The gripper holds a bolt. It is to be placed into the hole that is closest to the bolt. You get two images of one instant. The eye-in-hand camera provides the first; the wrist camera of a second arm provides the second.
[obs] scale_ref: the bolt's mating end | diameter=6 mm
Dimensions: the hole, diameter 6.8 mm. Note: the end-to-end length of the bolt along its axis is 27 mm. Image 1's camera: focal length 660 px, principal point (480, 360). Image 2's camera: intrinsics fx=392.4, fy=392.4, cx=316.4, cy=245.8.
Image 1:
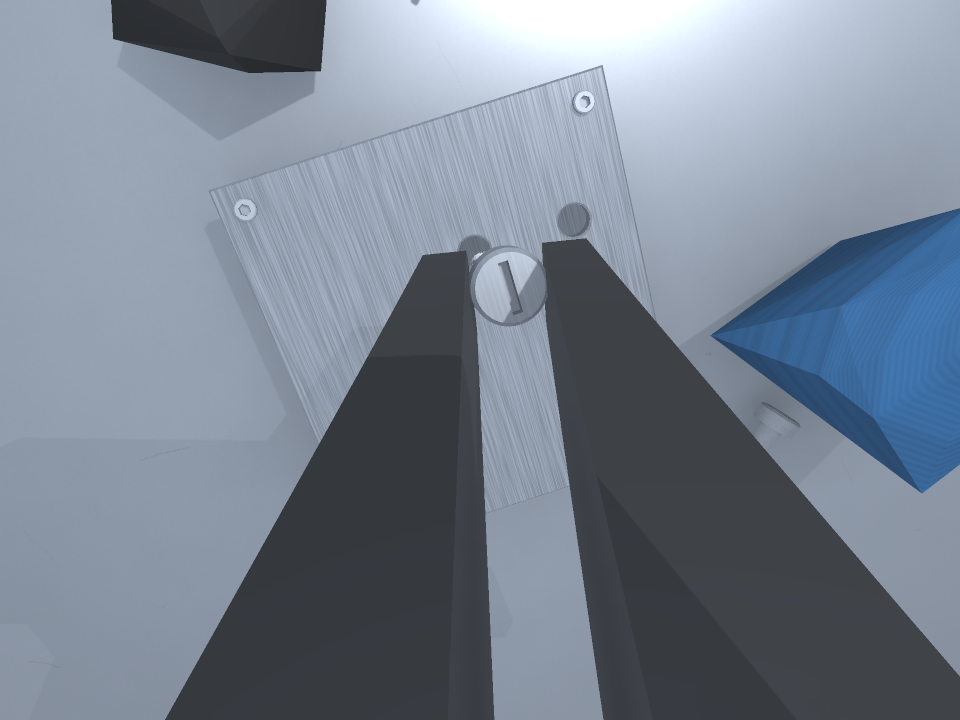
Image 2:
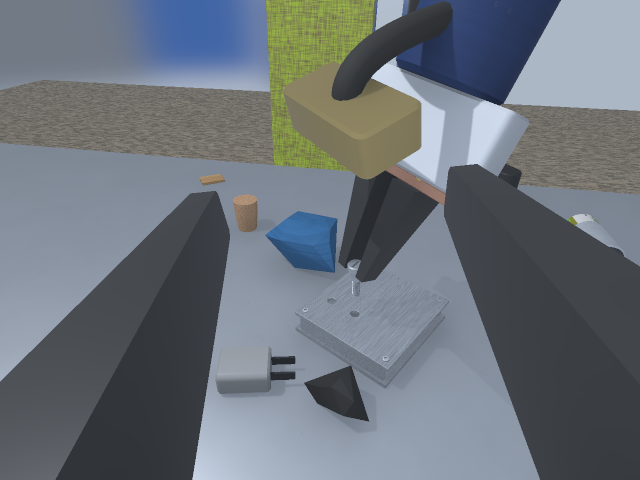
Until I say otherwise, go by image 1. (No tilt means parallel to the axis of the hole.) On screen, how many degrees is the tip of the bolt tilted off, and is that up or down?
5°, down
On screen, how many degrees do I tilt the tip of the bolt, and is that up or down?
5°, up
